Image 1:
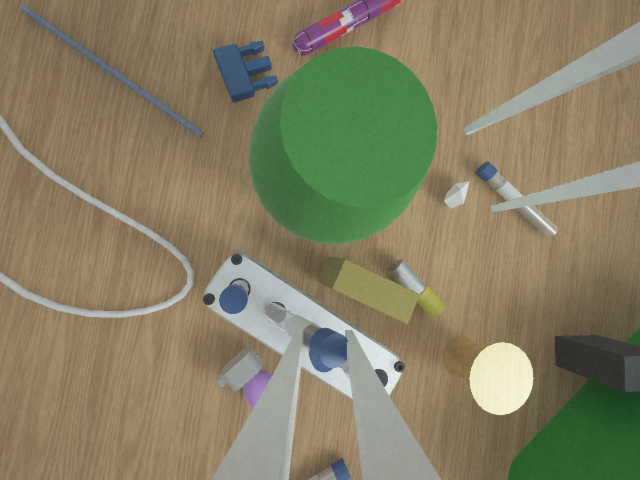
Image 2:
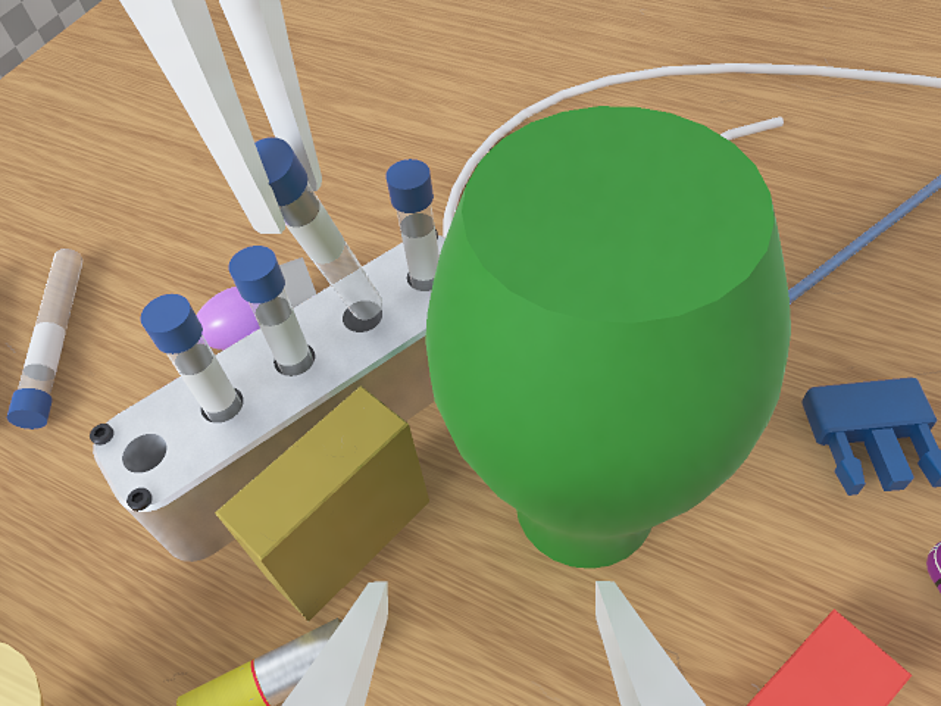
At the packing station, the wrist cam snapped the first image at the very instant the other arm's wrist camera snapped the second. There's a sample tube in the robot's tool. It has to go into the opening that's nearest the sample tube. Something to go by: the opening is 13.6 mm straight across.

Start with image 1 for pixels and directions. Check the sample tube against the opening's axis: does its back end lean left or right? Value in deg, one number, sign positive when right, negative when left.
15
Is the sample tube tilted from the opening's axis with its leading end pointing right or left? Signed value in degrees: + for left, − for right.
15
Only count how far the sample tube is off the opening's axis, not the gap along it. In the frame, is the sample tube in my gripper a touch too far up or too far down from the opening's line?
up
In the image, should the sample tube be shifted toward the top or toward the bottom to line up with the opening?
Toward the bottom
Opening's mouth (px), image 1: [275, 312]
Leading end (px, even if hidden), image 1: [271, 311]
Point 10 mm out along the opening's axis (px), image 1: [276, 315]
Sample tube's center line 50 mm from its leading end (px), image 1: [303, 330]
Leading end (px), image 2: [367, 305]
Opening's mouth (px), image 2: [362, 316]
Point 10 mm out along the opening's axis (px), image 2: [356, 297]
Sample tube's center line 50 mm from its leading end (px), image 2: [314, 229]
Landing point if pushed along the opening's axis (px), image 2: [368, 311]
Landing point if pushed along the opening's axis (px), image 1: [271, 310]
